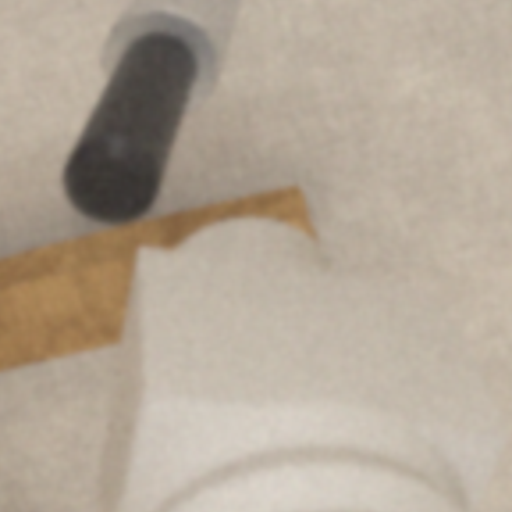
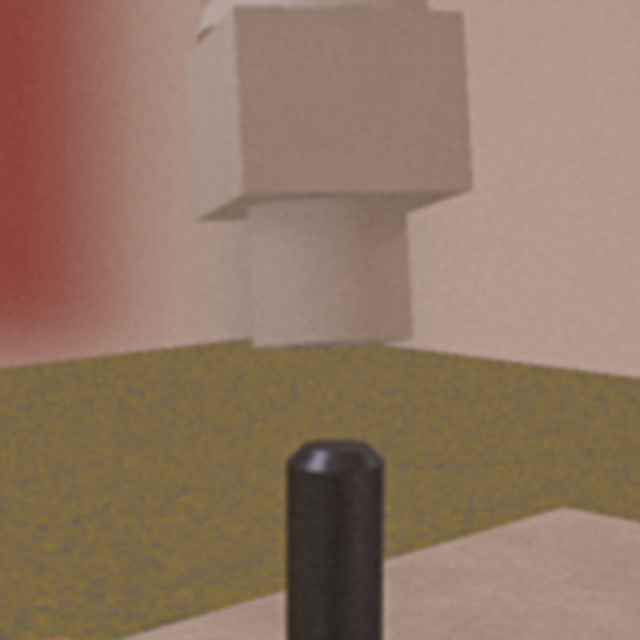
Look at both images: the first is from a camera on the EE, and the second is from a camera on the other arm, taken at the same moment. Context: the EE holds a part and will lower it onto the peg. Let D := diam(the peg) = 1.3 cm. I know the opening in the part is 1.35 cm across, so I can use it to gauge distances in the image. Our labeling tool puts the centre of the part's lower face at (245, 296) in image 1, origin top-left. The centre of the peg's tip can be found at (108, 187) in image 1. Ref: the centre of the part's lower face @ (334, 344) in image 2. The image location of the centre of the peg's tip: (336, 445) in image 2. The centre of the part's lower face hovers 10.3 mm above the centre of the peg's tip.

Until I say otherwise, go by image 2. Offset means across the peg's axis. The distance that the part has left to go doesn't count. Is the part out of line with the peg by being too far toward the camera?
No
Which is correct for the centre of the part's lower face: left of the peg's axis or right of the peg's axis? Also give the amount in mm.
left, 0.4 mm
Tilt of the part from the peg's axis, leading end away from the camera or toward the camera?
toward
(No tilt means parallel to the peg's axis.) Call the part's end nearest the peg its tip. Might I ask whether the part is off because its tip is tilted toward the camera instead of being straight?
Yes
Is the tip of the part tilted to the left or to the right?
The tip is tilted to the right.
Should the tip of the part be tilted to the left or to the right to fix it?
The tip should be tilted to the left.
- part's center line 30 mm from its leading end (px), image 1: (273, 450)
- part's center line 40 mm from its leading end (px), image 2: (319, 65)
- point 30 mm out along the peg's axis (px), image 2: (338, 213)
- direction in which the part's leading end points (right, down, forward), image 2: [0.05, 1.00, -0.02]
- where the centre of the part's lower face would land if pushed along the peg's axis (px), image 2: (333, 416)
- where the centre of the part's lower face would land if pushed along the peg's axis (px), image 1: (251, 256)
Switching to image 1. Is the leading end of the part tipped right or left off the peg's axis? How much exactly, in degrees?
left, 9°
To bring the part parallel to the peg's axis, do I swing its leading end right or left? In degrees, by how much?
right, 9°
